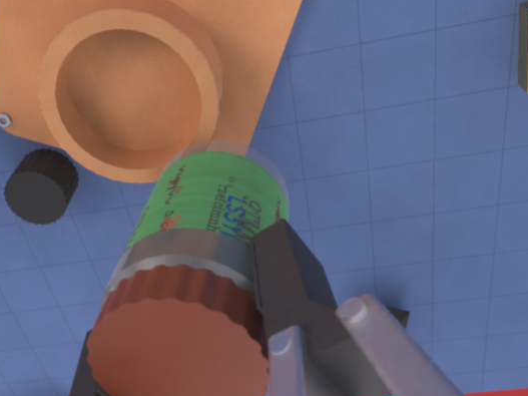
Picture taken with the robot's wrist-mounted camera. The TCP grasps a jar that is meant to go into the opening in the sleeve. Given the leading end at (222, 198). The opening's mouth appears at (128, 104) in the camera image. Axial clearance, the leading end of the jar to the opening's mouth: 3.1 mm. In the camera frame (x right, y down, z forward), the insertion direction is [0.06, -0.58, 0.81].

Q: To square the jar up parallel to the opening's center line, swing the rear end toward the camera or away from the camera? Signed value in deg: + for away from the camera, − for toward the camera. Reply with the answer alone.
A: +0.1

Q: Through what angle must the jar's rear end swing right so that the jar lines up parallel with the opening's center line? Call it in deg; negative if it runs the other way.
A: +5.3

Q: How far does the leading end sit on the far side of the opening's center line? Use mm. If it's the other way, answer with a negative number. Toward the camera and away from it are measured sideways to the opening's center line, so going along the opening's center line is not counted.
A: +23.6

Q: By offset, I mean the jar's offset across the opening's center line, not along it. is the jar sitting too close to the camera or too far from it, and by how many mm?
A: too far from the camera, 23.6 mm
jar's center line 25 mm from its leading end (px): (212, 239)
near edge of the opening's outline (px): (141, 32)
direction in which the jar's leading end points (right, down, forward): [0.15, -0.56, 0.82]
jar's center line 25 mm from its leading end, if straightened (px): (219, 241)
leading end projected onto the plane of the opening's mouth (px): (223, 193)
